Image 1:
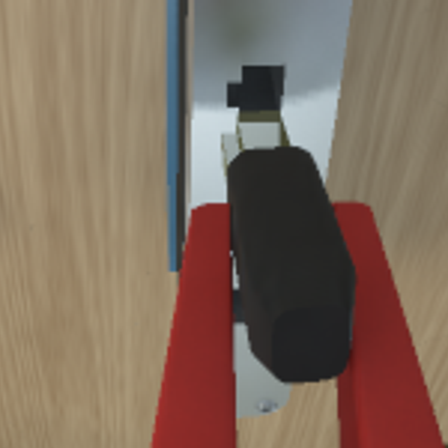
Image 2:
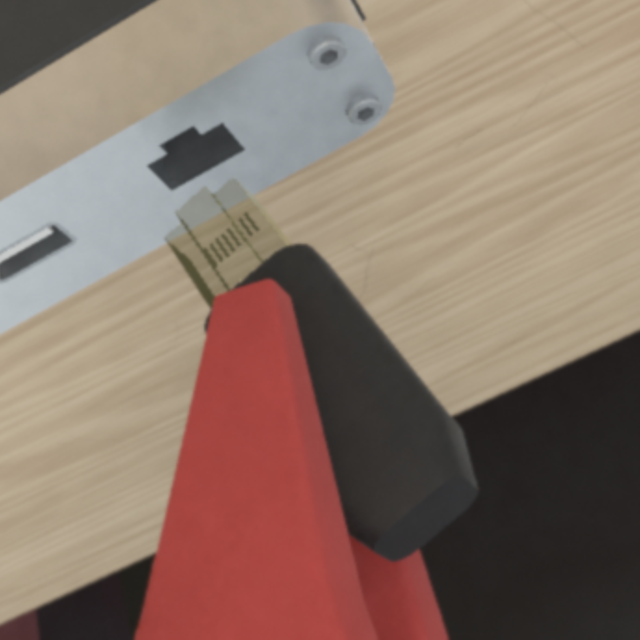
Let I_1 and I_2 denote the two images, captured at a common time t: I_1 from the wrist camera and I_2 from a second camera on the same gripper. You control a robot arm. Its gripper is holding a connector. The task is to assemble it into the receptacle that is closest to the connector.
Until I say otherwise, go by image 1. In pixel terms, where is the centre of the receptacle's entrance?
(261,94)

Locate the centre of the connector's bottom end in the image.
(257,144)

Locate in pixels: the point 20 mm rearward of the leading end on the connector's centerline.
(276,214)

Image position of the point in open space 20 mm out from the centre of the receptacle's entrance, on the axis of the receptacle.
(276,180)

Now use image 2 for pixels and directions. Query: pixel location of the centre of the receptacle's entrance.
(196,157)

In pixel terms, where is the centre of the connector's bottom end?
(210,217)

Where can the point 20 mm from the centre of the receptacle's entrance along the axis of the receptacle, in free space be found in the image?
(233,273)

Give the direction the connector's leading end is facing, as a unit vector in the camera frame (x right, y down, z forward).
[-0.46, -0.57, 0.69]

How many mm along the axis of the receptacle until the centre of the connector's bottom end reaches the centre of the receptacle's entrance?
12.1 mm

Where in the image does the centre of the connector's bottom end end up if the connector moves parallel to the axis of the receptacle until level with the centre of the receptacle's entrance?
(189,150)

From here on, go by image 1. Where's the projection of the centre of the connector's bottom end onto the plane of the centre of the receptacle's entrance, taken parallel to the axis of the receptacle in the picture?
(249,94)

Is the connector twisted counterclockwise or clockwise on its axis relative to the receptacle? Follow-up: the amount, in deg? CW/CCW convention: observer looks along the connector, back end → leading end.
2° counterclockwise

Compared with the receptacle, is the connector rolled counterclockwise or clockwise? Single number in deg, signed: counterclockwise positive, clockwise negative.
+2

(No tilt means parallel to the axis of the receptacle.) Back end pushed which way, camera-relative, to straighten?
Away from the camera.

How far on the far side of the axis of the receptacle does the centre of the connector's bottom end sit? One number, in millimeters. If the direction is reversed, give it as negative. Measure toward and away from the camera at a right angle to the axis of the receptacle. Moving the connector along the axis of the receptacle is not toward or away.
-0.4

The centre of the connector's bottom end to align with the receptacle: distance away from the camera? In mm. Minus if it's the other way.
+0.4

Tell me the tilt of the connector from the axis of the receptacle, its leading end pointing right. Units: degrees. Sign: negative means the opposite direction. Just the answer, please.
-3

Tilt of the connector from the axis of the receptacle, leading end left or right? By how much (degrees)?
3° left

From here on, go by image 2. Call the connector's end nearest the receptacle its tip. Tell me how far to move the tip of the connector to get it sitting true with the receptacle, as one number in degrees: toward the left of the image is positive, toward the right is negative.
-14°

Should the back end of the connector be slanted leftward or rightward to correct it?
It should be slanted leftward.
